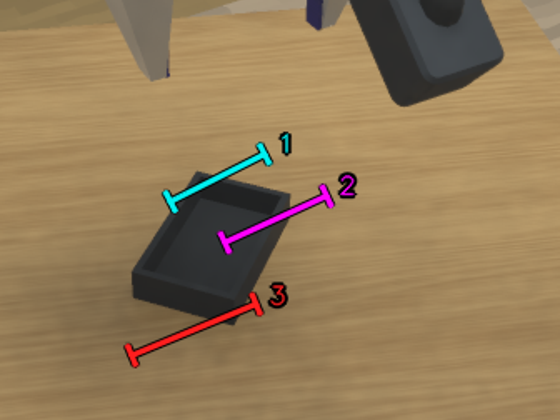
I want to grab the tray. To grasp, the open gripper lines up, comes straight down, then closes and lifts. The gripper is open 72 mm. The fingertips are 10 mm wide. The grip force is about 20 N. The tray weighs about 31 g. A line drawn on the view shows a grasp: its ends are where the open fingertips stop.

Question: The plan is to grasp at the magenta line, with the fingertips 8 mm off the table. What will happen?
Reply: It's held firmly, and lifts cleanly.
